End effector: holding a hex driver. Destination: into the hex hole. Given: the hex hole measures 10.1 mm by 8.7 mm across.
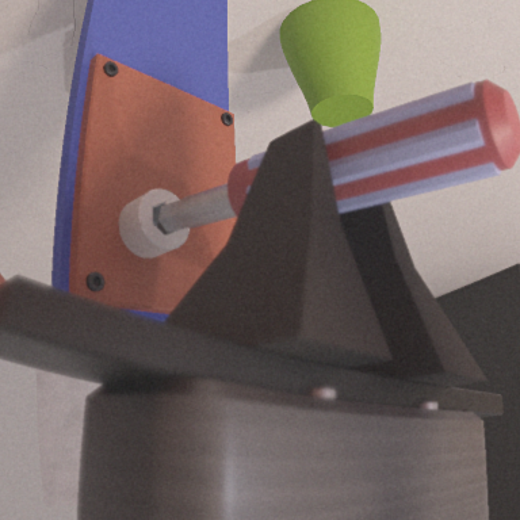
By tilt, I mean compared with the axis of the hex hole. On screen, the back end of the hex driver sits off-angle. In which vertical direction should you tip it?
Up
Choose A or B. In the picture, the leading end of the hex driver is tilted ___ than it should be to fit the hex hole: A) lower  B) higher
B
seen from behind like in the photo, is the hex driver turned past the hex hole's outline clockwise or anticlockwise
clockwise
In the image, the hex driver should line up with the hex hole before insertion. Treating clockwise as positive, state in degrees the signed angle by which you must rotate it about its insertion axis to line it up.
-9°
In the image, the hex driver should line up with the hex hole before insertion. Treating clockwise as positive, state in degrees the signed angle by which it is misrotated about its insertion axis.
+9°
